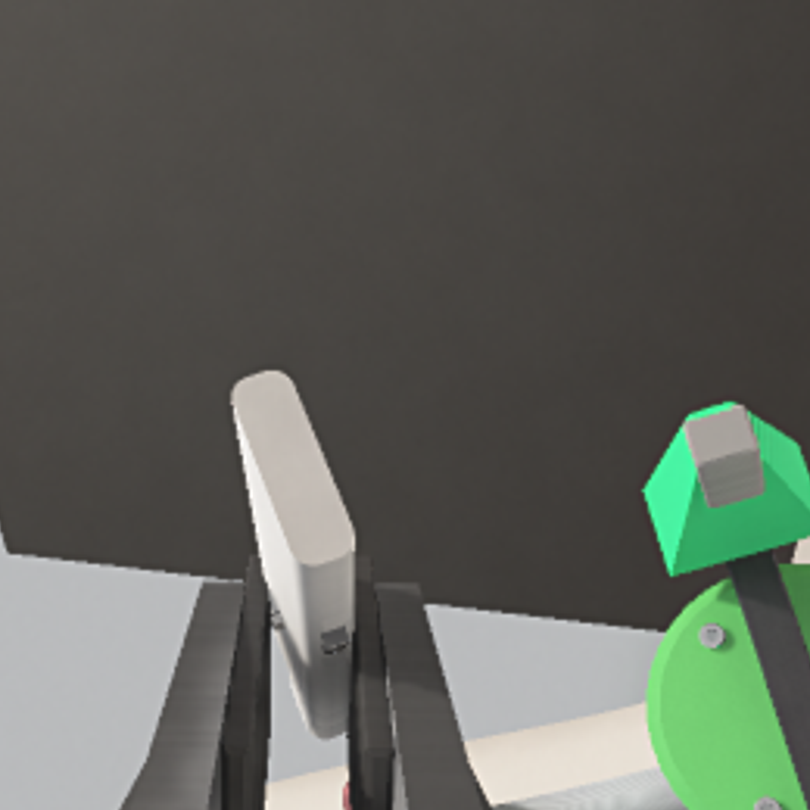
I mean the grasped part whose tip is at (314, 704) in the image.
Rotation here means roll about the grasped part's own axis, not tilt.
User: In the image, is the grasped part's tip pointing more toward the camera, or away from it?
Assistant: away

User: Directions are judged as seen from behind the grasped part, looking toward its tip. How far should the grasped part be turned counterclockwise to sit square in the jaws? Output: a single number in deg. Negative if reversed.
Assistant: -21

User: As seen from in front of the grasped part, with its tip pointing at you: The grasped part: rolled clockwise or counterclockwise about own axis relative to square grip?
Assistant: clockwise
